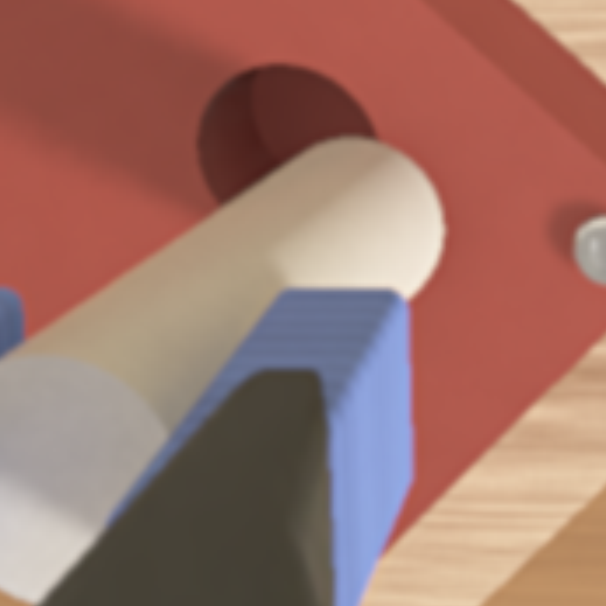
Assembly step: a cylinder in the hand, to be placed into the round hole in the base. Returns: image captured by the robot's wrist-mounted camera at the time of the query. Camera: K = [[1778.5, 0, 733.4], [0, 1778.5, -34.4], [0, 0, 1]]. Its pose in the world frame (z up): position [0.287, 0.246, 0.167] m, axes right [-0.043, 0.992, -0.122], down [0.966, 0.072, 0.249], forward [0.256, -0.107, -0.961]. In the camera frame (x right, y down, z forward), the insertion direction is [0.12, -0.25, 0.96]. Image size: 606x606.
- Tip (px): (356, 224)
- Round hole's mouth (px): (288, 155)
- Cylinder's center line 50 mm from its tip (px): (97, 446)
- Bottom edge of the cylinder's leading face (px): (357, 309)
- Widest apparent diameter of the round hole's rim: 193 px
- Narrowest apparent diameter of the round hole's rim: 171 px
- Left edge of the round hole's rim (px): (197, 150)
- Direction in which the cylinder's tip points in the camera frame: [0.12, -0.14, 0.98]
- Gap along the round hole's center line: 3 mm
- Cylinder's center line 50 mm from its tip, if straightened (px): (101, 528)
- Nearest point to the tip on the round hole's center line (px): (275, 167)
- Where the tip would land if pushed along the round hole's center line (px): (368, 210)

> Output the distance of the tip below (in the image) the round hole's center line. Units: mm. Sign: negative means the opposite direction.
5

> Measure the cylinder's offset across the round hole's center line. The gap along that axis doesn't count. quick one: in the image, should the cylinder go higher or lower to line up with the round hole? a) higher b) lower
a

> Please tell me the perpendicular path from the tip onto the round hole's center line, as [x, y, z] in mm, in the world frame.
[-4.9, -7.5, 0.0]

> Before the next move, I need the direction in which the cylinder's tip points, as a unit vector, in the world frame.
[0.11, 0.00, -0.99]

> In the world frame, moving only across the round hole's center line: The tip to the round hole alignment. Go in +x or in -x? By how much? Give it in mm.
-x, 5 mm

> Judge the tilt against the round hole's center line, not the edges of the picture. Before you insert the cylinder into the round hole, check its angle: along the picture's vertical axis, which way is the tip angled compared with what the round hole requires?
Down

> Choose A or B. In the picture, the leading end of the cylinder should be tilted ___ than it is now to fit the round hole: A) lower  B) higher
B
